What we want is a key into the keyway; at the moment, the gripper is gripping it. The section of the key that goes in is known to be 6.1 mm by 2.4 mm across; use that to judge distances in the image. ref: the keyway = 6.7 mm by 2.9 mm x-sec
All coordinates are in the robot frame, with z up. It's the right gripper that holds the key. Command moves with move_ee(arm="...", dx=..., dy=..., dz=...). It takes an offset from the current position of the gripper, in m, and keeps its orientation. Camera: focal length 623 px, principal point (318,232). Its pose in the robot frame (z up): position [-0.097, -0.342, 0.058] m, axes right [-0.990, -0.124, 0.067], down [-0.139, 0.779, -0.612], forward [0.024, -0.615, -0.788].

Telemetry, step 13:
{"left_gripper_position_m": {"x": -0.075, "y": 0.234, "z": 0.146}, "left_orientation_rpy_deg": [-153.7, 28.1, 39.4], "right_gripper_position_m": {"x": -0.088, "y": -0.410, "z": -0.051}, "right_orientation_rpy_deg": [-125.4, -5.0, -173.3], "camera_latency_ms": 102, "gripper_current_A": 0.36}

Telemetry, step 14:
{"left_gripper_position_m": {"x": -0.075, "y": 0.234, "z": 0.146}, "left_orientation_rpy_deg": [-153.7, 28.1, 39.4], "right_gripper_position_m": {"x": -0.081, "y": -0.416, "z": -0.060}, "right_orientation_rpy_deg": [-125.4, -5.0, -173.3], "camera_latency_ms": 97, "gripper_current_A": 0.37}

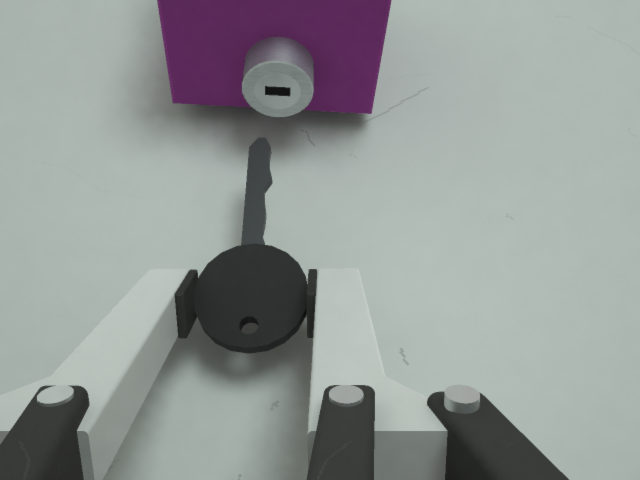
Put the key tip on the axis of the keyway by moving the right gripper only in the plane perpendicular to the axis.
move_ee(arm="right", dx=-0.003, dy=0.000, dz=0.004)
